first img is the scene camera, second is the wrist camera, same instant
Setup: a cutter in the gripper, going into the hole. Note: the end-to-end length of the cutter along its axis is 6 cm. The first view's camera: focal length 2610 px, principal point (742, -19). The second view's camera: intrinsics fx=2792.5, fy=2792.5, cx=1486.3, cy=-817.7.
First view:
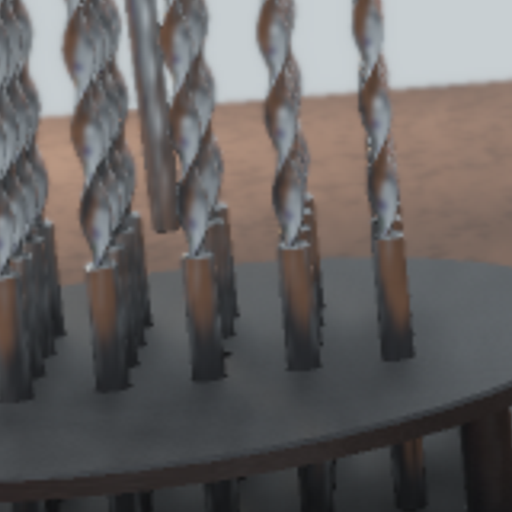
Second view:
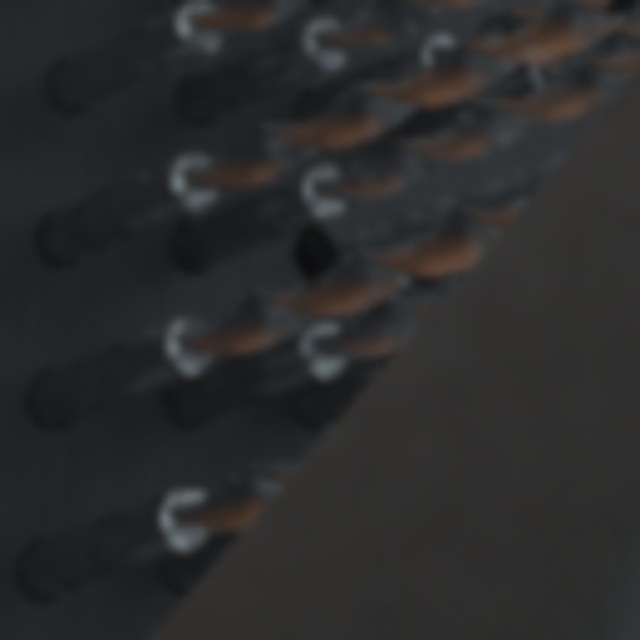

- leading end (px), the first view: (168, 230)
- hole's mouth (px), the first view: (214, 356)
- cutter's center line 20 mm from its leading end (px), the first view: (144, 33)
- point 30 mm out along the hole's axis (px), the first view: (184, 54)
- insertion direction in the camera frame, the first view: [0.08, 0.99, 0.10]
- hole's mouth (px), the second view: (314, 253)
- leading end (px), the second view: (355, 259)
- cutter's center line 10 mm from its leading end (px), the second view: (477, 214)
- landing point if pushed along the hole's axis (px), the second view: (220, 312)
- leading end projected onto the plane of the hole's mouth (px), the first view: (179, 344)

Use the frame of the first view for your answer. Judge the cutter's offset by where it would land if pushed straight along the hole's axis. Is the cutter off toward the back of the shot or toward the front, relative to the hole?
Toward the back

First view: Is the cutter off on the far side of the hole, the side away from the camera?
Yes

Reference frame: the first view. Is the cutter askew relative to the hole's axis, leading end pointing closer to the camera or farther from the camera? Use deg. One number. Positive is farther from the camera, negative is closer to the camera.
1
